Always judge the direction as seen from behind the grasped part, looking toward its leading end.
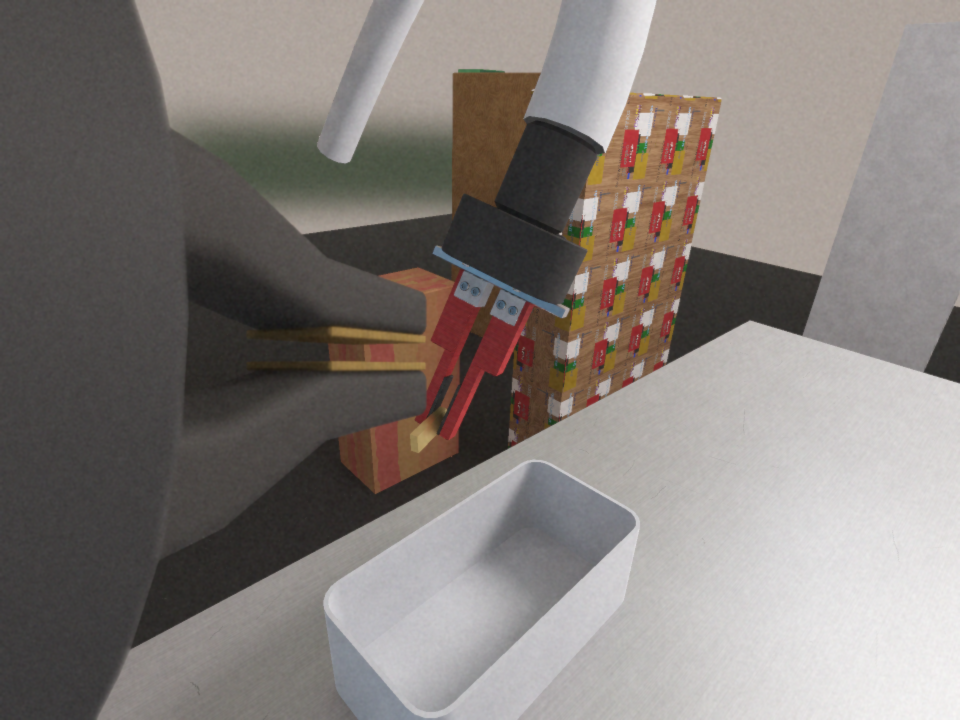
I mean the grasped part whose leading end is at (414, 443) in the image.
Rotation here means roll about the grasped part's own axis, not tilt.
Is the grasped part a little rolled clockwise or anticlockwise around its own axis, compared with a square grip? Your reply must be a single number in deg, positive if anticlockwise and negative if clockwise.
-16.0
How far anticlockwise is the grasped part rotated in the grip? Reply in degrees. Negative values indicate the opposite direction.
-16.0
